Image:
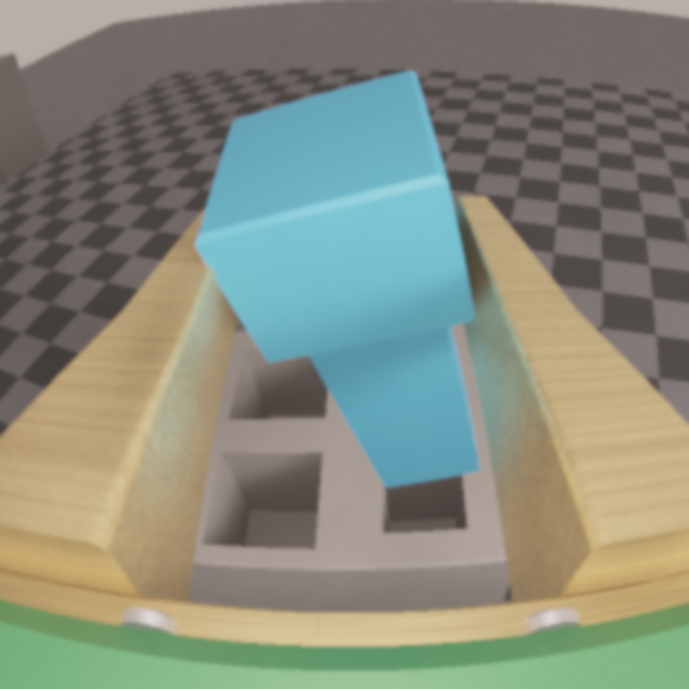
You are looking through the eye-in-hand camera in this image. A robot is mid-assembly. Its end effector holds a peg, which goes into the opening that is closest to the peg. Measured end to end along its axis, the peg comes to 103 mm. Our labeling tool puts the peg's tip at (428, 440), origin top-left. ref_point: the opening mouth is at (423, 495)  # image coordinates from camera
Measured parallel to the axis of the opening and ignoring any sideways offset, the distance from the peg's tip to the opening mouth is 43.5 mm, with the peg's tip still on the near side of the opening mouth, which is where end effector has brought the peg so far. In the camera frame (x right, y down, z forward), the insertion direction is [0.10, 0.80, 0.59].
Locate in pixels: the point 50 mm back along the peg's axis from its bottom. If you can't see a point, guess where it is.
(390, 338)

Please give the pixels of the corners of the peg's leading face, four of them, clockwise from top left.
(385, 413), (463, 398), (476, 469), (390, 484)

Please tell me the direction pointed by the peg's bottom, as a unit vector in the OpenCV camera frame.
[0.28, 0.71, 0.65]

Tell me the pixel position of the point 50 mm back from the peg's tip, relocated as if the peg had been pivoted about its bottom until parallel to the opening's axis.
(427, 317)

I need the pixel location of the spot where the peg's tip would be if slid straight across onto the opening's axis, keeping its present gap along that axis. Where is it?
(422, 426)

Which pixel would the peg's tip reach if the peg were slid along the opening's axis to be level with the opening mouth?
(428, 508)

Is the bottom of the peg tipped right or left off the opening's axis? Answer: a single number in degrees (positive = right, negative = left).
9.8

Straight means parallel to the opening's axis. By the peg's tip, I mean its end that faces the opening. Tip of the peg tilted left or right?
Right

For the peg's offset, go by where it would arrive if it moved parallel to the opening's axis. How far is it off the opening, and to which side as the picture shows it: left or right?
1.8 mm to the right

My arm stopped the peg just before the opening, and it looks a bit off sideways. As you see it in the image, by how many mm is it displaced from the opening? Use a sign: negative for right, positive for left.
-1.8 mm

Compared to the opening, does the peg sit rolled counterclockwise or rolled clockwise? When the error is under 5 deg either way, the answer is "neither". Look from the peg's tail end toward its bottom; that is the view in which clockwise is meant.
neither

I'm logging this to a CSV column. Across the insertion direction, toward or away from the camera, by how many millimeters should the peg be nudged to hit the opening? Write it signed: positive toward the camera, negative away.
-5.3

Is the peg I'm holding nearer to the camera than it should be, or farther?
It's nearer than it should be.

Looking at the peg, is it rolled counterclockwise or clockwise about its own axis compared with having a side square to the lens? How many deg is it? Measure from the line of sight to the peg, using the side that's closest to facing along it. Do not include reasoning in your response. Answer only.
Clockwise, 11.7 deg

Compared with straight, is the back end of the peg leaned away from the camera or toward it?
Toward the camera

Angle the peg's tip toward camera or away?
toward
